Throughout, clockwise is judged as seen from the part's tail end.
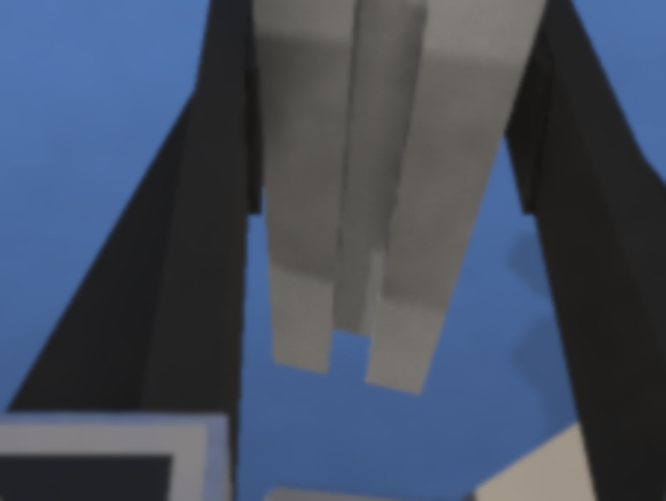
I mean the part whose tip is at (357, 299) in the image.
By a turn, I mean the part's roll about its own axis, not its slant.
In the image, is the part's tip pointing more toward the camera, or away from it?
Away

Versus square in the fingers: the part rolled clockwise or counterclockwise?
Clockwise

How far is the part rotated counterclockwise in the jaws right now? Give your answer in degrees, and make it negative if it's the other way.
-11
